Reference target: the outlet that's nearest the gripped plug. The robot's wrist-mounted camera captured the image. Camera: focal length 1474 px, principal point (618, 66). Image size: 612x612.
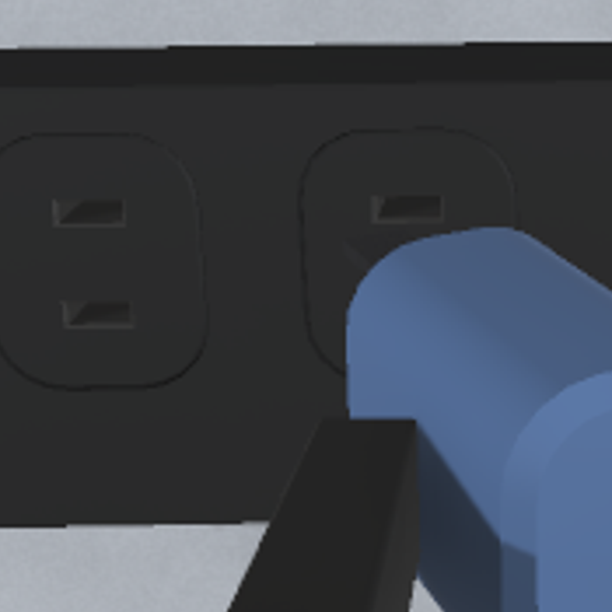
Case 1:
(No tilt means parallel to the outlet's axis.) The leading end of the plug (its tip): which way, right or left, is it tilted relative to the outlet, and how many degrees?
Left, 27°
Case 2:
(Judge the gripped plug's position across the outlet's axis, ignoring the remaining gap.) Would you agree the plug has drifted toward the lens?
Yes
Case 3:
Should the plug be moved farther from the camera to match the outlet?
Yes
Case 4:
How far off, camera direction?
6 mm too close to the camera.
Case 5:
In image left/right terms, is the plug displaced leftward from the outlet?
Yes
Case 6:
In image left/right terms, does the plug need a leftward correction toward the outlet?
No
